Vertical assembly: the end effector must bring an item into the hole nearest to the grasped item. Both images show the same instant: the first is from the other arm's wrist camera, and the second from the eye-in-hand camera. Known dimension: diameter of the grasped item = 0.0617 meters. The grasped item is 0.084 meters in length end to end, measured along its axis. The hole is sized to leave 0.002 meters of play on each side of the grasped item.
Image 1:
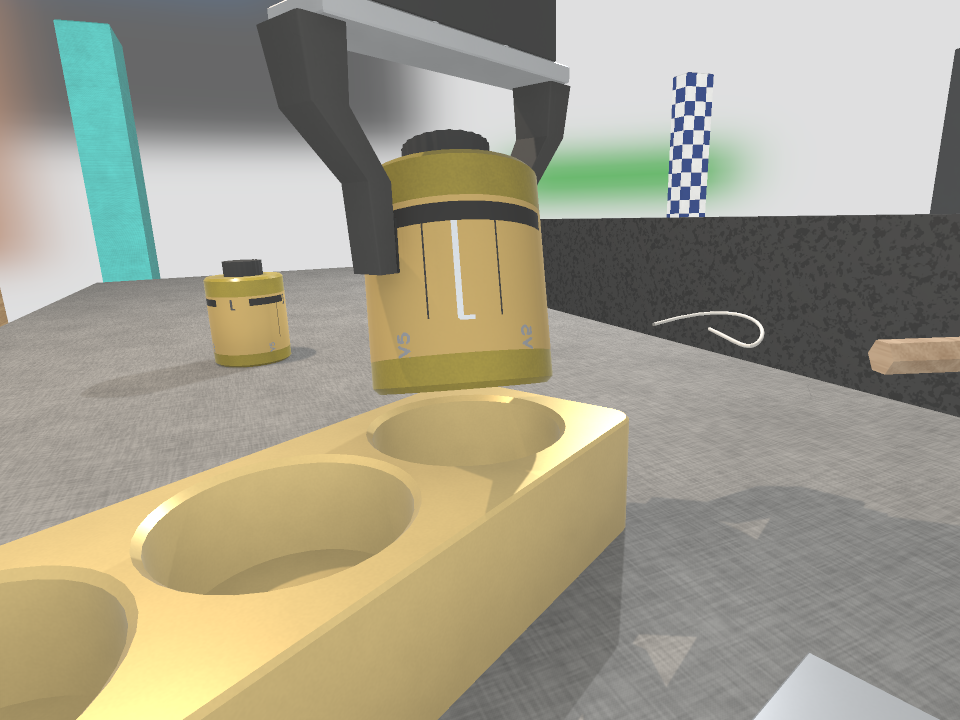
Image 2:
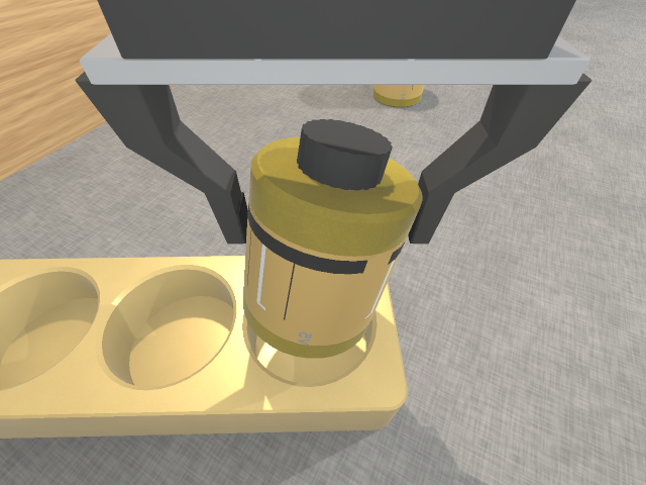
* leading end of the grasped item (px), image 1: (463, 388)
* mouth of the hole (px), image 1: (466, 424)
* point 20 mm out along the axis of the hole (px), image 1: (464, 370)
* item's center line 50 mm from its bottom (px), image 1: (452, 245)
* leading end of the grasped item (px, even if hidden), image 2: (307, 303)
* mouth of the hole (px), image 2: (309, 316)
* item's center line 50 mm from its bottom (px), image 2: (327, 219)
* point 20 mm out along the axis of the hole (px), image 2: (308, 296)
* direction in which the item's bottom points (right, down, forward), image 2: [-0.18, 0.78, 0.59]
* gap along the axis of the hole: 13.8 mm
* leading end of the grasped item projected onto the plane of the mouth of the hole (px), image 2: (308, 317)
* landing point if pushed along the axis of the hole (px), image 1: (465, 425)

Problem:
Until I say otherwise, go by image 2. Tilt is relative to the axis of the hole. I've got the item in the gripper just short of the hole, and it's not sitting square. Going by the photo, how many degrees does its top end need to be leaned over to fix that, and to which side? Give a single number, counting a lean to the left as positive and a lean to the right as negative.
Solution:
11°

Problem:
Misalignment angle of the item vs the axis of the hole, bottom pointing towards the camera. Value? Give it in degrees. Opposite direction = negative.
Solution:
12
